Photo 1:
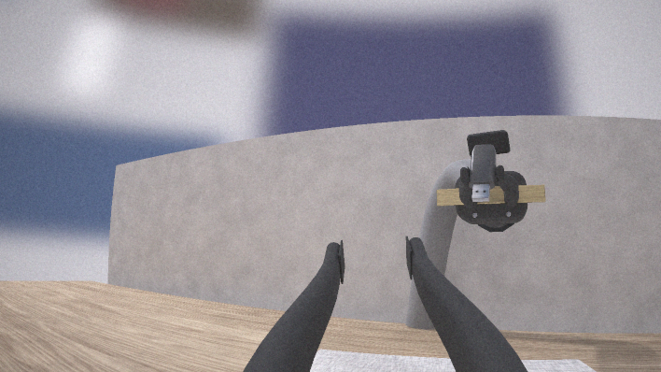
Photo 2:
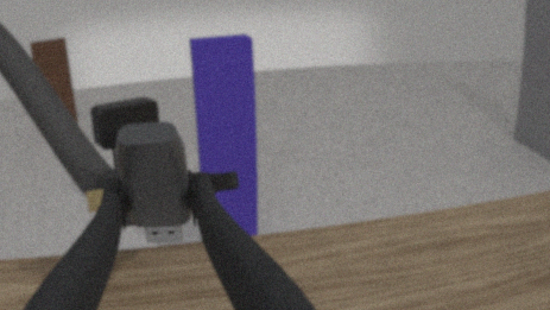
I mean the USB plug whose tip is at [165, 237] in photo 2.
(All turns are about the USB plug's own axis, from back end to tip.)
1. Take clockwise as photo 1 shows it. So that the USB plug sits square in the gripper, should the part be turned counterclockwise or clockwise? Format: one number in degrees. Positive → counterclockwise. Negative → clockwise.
-4
